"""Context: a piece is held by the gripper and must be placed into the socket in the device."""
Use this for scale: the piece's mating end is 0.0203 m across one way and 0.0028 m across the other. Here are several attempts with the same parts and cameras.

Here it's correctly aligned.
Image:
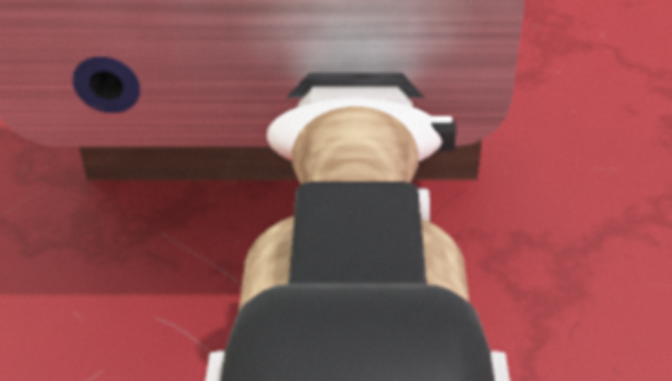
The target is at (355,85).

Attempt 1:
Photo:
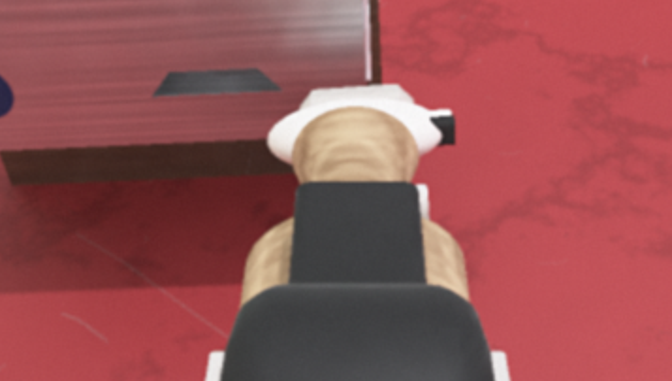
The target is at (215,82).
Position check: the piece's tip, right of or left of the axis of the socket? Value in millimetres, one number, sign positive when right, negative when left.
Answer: 25.8
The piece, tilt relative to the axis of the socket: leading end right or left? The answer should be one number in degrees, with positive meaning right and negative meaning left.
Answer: 0
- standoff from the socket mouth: 9.5 mm
